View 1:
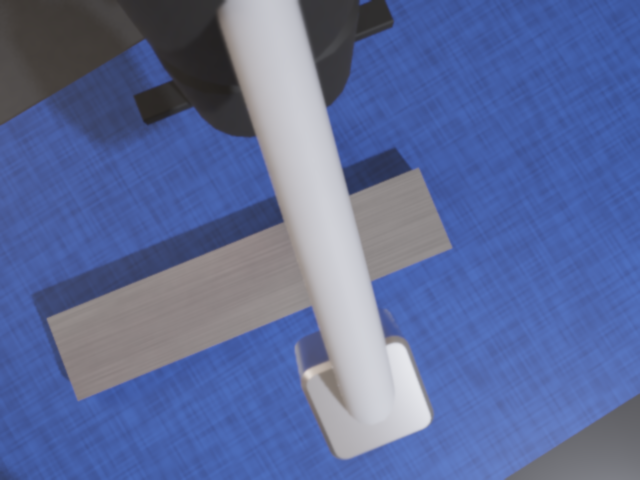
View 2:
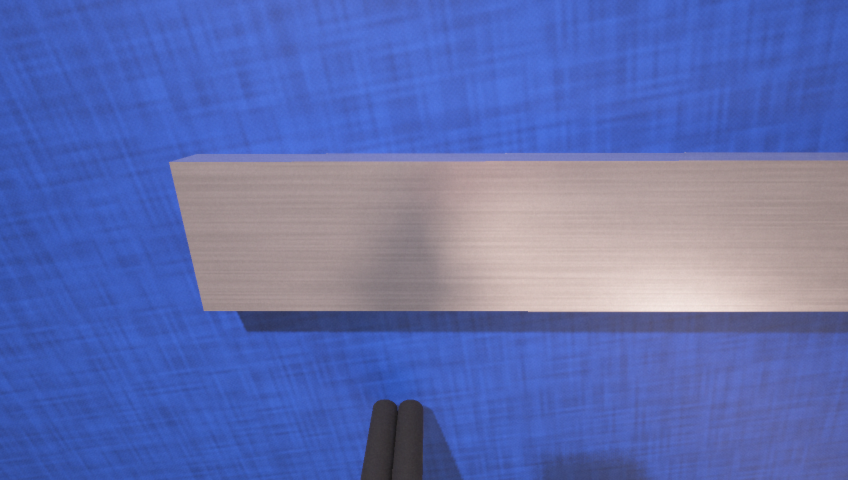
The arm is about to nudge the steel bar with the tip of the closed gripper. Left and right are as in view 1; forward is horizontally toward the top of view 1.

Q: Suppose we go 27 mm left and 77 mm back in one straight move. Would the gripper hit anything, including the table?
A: Yes.
